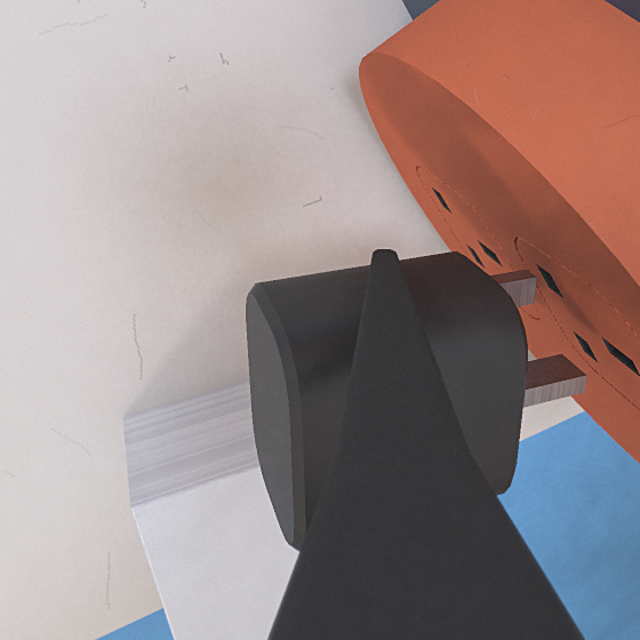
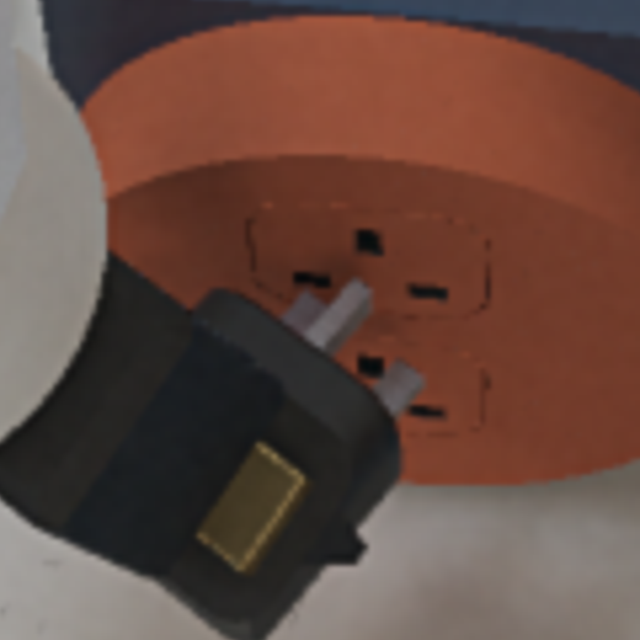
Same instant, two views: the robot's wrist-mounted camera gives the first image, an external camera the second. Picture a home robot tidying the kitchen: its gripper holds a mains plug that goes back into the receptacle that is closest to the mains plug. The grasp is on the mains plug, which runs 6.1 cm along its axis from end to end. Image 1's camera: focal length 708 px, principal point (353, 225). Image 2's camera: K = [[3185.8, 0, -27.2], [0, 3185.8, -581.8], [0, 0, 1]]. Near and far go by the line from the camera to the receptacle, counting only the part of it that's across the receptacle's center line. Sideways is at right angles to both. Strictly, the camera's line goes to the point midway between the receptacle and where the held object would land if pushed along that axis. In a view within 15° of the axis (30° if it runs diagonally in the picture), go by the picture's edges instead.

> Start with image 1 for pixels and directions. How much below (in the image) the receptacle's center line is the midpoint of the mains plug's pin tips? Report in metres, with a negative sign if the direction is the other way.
-0.003
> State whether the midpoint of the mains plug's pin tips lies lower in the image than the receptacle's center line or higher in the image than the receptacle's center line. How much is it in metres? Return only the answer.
0.003 m higher
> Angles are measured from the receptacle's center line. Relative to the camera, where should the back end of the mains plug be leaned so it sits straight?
Away from the camera
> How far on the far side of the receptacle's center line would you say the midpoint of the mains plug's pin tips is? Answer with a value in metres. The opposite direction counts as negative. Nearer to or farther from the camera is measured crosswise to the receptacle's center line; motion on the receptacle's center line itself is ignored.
+0.003
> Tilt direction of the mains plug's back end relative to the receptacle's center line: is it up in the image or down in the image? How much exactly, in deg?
21° up
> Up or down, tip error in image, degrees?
Down 21°
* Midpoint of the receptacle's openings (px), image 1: (596, 337)
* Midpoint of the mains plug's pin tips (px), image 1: (552, 352)
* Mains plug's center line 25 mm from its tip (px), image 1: (444, 376)
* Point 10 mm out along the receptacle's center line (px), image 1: (558, 367)
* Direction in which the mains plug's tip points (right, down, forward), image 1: [0.94, -0.13, 0.32]
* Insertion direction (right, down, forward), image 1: [0.80, -0.60, 0.06]
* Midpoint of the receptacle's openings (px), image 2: (369, 261)
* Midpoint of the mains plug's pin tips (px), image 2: (365, 312)
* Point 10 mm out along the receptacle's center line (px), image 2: (364, 310)
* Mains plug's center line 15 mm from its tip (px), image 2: (315, 369)
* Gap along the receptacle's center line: 0.009 m
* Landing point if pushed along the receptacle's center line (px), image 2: (369, 271)
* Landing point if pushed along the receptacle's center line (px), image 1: (584, 327)
